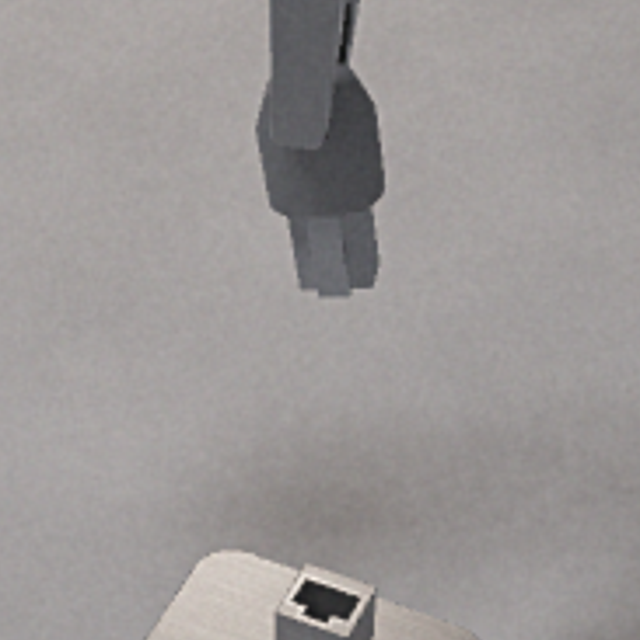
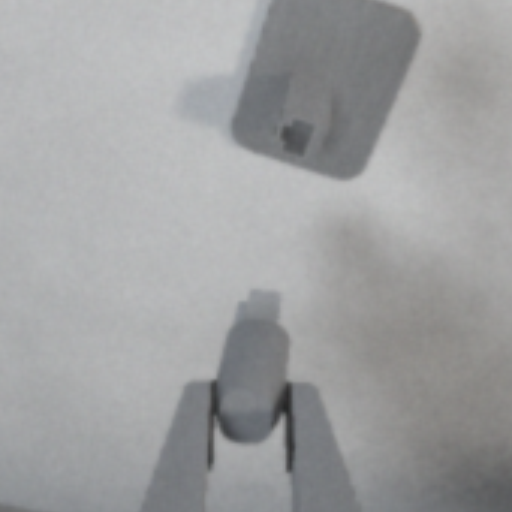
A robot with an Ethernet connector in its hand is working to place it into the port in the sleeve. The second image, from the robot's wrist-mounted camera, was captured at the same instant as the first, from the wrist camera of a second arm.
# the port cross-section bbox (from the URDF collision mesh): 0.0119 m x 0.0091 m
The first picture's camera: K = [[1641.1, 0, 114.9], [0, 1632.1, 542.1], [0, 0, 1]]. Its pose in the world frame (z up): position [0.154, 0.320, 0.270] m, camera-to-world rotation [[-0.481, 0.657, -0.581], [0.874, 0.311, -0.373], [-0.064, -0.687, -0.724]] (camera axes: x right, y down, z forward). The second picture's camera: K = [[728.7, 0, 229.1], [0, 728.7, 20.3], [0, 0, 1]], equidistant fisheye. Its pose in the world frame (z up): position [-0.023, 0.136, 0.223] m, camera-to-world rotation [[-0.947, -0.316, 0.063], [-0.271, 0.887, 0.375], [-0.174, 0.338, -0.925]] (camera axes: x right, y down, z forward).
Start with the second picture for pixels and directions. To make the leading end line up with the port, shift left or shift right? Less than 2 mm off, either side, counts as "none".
none

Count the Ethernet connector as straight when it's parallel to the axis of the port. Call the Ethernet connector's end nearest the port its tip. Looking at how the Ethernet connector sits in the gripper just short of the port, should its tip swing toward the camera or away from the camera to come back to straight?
Its tip should swing 10° toward the camera.

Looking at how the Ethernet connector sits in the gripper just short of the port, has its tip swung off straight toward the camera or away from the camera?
Its tip has swung 10° away from the camera.

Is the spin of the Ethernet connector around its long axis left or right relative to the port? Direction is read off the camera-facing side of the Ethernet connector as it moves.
Left
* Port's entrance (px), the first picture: (326, 599)
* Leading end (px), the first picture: (340, 277)
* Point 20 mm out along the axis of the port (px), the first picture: (329, 527)
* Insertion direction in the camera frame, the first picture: [0.06, 0.69, 0.72]
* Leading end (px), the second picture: (264, 312)
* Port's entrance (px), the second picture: (298, 137)
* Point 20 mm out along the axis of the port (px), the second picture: (292, 172)
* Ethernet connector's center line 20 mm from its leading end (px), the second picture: (254, 369)
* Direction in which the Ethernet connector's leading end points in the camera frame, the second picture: [0.13, -0.18, 0.98]
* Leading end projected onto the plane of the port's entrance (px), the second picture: (298, 137)
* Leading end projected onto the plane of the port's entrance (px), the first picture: (326, 600)

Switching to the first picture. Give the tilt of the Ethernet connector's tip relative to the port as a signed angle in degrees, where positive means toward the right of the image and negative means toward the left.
+9°
